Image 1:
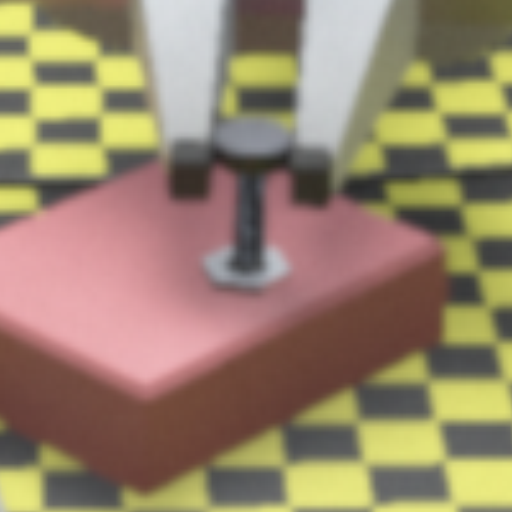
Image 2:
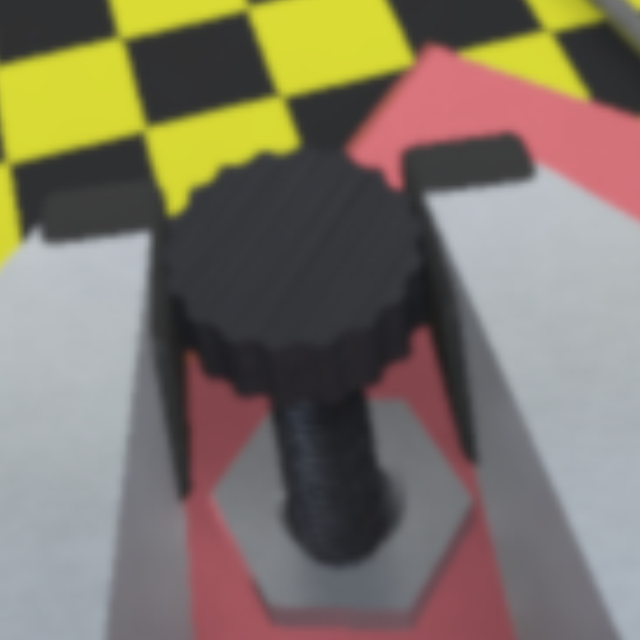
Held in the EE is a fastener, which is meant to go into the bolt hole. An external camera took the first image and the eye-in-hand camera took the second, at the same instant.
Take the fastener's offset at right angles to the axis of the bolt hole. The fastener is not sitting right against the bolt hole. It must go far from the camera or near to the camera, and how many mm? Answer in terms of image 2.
Far from the camera, by 2.1 mm.
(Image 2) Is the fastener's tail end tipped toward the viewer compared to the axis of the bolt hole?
No
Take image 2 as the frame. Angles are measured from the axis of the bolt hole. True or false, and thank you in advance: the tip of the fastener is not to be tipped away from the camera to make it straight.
False
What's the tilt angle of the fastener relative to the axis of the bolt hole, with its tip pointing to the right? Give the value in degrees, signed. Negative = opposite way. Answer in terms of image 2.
1
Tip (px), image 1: (248, 258)
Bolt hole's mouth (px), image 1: (246, 264)
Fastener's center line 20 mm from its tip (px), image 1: (252, 160)
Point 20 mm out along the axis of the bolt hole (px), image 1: (248, 164)
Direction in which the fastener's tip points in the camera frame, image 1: [-0.04, 0.89, 0.46]
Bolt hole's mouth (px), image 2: (339, 497)
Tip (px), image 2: (340, 526)
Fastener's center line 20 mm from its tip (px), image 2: (301, 303)
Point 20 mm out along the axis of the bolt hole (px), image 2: (308, 282)
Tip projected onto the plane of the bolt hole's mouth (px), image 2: (340, 529)
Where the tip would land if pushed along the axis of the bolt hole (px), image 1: (248, 259)
